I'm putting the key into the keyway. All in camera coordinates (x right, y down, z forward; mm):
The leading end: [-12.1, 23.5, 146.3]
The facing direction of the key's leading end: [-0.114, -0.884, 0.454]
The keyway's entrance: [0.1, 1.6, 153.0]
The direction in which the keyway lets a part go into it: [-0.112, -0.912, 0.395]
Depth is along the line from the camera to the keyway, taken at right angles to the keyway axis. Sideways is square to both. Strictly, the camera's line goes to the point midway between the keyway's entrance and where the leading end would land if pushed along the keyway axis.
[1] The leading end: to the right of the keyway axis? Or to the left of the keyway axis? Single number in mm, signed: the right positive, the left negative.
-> -14.7
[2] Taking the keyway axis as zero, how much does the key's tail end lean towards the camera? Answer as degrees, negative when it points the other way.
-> 4
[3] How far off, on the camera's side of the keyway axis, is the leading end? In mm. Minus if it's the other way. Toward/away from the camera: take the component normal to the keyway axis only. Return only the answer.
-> -2.6
